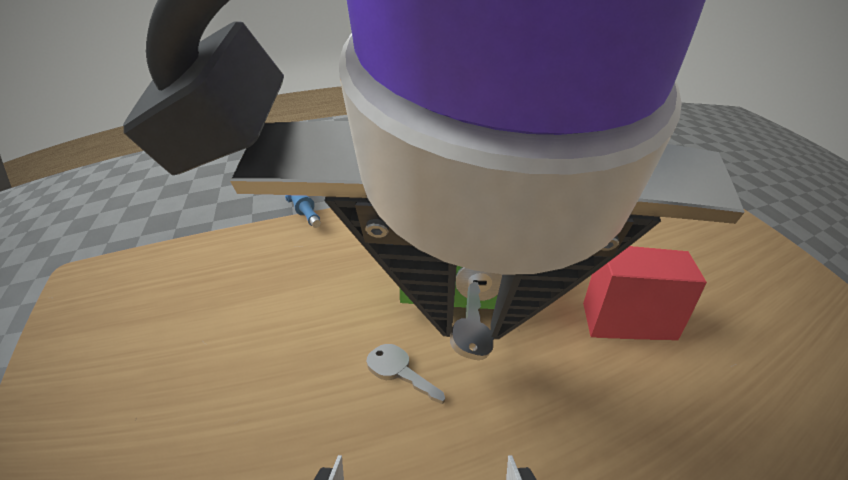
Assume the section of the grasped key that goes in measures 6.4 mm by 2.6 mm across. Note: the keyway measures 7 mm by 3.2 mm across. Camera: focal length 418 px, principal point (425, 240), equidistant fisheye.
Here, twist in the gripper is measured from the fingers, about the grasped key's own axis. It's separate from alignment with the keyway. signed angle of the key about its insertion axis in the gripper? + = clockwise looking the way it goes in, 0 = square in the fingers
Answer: +18.3°

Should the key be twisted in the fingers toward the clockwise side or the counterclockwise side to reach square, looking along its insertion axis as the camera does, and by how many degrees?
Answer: the counterclockwise side, 18.3 degrees

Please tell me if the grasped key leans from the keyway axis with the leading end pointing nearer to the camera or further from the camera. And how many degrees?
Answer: Nearer, 3.7°

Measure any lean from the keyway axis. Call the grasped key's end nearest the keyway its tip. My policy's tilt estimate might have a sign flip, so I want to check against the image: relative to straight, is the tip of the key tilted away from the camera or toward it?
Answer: The tip is tilted toward the camera.

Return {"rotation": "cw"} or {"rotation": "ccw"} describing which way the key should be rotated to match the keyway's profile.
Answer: {"rotation": "ccw"}

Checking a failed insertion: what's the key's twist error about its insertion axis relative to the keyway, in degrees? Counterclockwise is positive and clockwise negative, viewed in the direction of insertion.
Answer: -18.3°
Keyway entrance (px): (479, 282)
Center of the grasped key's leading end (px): (475, 283)
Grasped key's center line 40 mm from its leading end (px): (471, 345)
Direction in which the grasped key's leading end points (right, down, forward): [0.12, -0.60, 0.79]
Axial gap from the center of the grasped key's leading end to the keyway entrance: 1.0 mm
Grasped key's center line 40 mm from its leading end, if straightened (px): (474, 342)
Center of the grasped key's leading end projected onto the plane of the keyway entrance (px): (475, 282)
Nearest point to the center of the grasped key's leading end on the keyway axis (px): (479, 284)
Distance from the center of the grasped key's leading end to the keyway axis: 2.4 mm
